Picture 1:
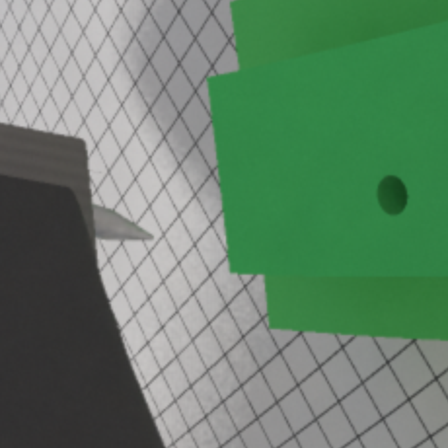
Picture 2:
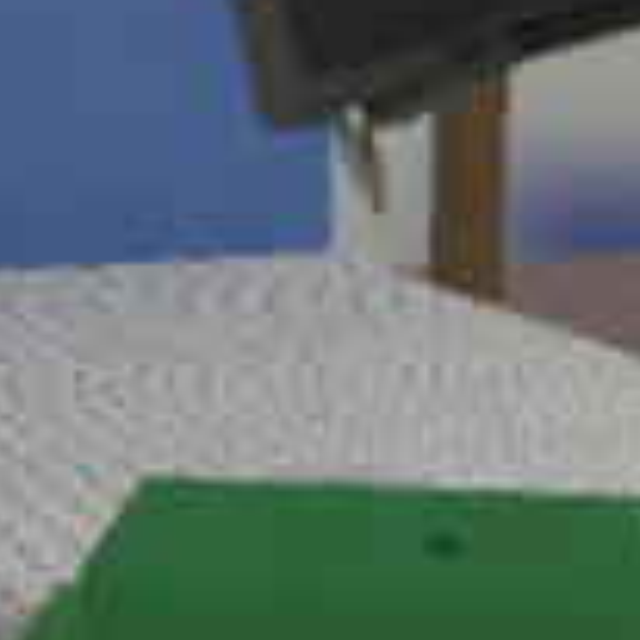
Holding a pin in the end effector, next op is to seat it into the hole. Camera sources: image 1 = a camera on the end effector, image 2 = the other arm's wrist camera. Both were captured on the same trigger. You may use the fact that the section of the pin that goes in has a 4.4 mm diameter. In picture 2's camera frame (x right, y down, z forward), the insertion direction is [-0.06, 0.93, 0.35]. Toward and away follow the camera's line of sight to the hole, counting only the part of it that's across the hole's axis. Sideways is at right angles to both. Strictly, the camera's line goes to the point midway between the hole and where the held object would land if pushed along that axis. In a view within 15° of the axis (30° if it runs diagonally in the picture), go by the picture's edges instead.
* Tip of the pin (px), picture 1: (153, 238)
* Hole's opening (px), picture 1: (392, 195)
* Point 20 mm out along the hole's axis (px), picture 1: (301, 217)
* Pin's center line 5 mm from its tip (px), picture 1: (118, 228)
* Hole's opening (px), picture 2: (441, 546)
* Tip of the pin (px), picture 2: (384, 220)
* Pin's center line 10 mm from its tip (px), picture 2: (356, 142)
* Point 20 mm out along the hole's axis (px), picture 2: (444, 393)
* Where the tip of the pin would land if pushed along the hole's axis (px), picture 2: (381, 542)
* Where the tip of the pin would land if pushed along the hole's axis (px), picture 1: (356, 194)

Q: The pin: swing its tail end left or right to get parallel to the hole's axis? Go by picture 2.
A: Right

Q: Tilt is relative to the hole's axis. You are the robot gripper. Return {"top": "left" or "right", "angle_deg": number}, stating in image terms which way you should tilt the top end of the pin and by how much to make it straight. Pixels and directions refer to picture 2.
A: {"top": "right", "angle_deg": 20}

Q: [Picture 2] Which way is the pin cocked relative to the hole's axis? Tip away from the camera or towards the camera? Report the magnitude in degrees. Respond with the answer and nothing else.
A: 27° towards

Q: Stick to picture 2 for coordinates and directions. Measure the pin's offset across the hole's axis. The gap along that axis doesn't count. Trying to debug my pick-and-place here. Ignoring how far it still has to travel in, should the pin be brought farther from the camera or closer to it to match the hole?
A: Closer

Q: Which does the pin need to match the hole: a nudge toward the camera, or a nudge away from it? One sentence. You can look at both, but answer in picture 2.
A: It needs a nudge toward the camera.

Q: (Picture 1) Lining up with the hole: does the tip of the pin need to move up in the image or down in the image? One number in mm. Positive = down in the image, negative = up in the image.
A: +2

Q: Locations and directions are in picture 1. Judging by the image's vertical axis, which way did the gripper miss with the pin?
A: Up
